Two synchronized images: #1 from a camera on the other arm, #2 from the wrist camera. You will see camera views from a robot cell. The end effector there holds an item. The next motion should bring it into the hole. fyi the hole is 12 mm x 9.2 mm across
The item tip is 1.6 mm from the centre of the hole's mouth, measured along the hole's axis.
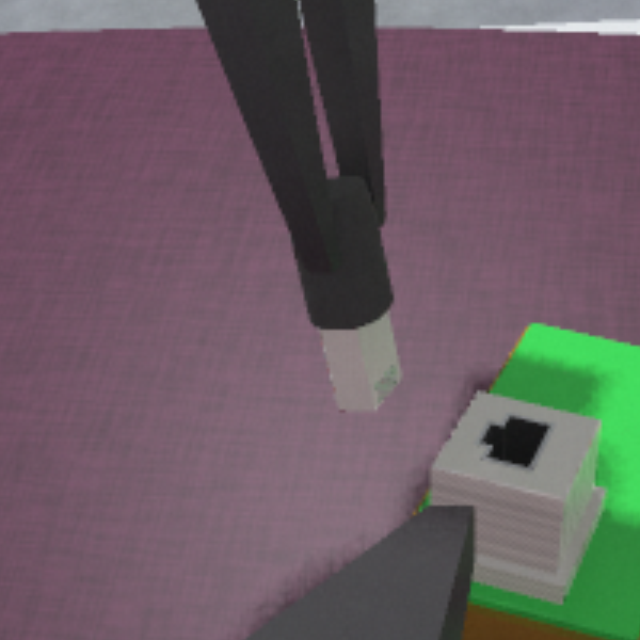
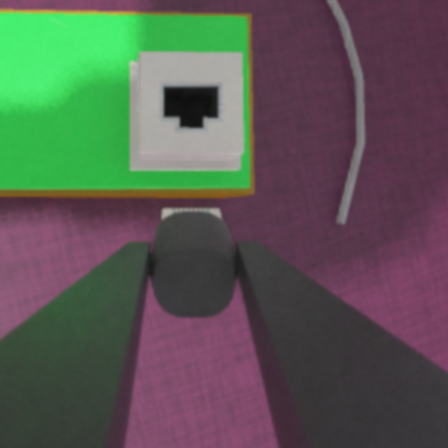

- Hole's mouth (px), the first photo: (519,441)
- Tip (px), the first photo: (371,395)
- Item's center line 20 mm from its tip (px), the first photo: (346,284)
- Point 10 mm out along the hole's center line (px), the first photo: (523,391)
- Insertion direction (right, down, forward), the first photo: [-0.08, 0.82, 0.57]
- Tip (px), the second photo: (190,223)
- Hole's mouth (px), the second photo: (191,102)
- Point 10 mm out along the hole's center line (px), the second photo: (195,91)
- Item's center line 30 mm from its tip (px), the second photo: (193,270)
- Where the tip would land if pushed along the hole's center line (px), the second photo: (190,223)
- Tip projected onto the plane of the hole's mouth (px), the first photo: (371,403)
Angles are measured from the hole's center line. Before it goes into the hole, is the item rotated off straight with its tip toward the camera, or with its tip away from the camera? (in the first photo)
It's rotated with its tip toward the camera.
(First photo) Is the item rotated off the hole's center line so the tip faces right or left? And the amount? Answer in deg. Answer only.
Right, 12 degrees
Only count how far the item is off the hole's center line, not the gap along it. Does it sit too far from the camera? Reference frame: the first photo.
Yes.
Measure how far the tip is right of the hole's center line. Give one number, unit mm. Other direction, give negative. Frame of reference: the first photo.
-24.4
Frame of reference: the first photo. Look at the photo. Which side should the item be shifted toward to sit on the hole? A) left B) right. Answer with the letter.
B
